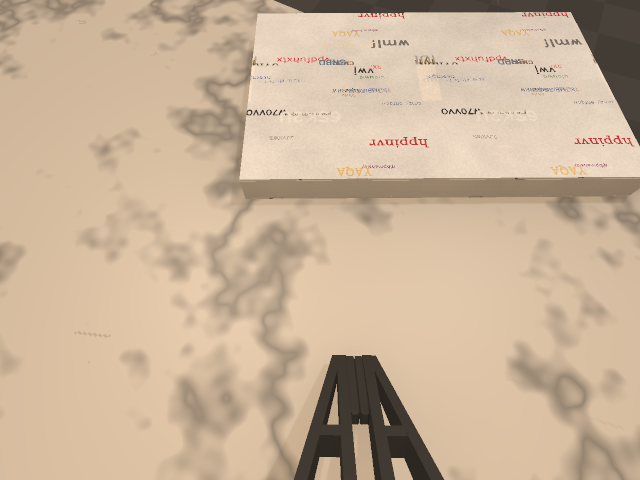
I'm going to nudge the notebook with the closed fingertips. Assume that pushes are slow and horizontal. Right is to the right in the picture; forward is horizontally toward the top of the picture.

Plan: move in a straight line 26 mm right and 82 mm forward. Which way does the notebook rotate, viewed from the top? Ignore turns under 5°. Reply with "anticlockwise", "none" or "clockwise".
none
